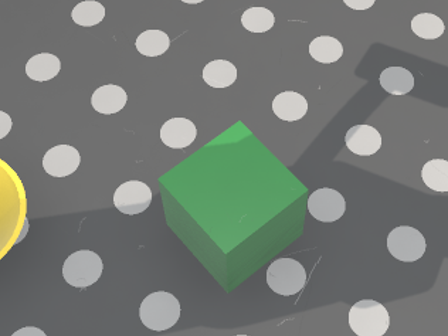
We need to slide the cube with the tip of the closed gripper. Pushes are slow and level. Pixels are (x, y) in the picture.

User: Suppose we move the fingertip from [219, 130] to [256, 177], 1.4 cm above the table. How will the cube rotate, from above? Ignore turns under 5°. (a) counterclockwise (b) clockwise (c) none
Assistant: b
